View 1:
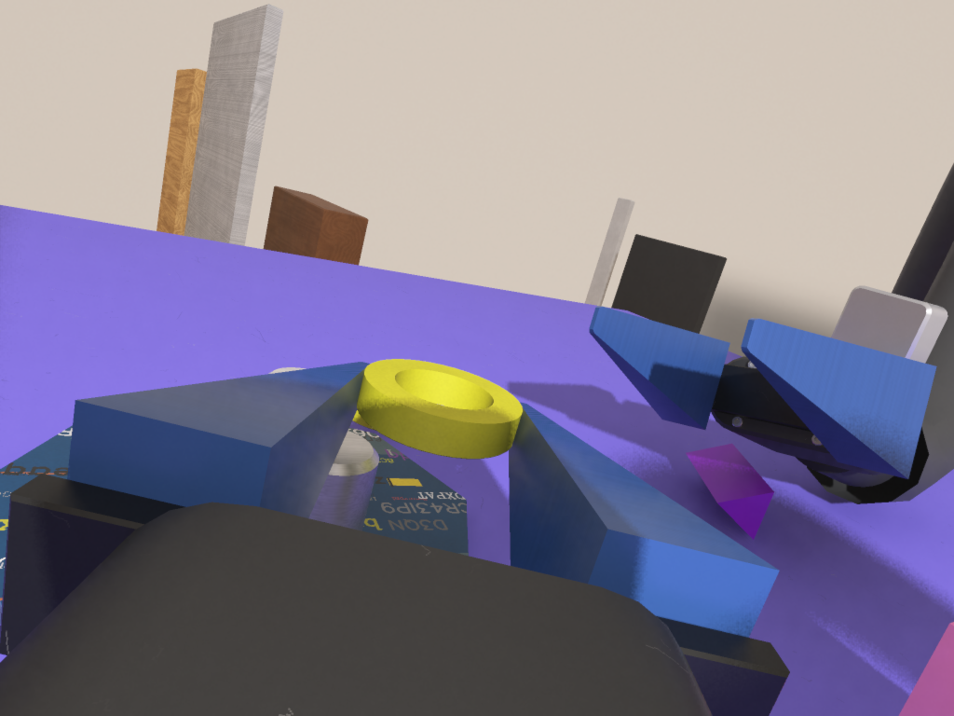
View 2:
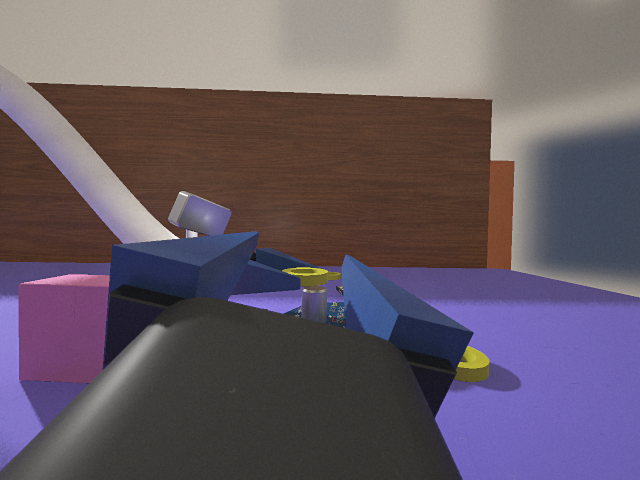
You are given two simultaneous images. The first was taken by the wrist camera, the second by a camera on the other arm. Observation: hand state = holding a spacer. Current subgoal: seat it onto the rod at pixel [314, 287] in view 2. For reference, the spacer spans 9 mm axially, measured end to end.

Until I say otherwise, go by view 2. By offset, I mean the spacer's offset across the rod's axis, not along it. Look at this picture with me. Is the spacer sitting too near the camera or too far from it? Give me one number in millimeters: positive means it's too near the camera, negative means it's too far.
+22.9 mm

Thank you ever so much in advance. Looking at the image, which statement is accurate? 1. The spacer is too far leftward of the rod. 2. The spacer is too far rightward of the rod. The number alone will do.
1
